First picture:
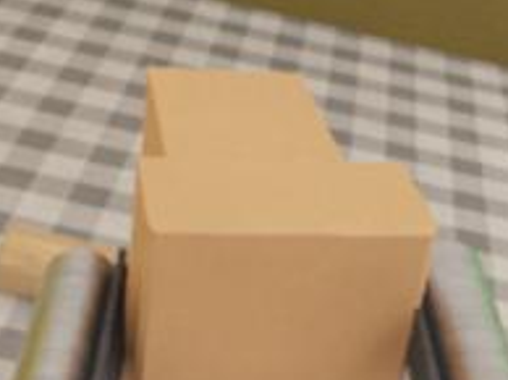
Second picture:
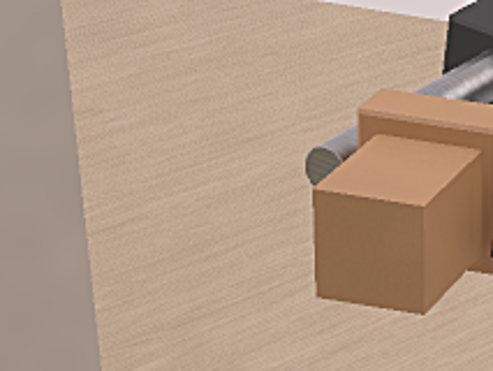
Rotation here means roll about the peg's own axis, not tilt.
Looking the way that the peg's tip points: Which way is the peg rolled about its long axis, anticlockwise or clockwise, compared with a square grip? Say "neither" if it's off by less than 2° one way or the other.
clockwise
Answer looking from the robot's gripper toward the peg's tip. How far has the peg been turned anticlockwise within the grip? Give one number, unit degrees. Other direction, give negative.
-8
